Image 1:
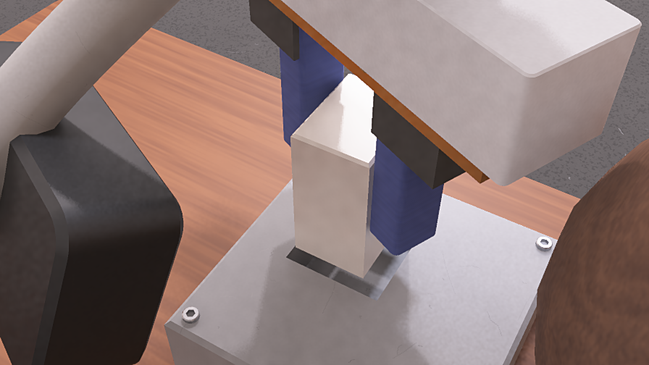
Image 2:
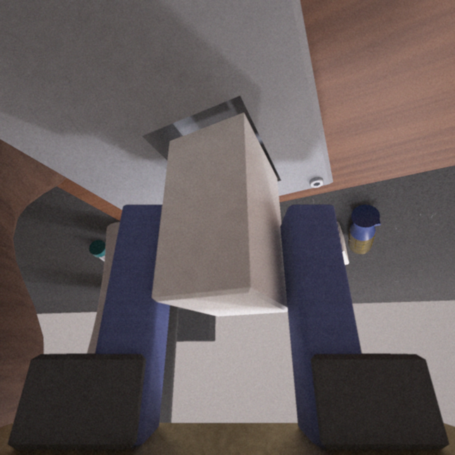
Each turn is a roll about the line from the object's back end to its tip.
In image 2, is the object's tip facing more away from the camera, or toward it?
Away
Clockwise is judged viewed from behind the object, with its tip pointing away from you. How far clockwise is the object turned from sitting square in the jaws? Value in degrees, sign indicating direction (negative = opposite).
-25.3
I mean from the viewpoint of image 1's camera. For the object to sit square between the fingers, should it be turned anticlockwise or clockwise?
Clockwise
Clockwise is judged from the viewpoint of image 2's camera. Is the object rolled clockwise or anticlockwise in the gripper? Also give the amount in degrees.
Anticlockwise, 25.3°
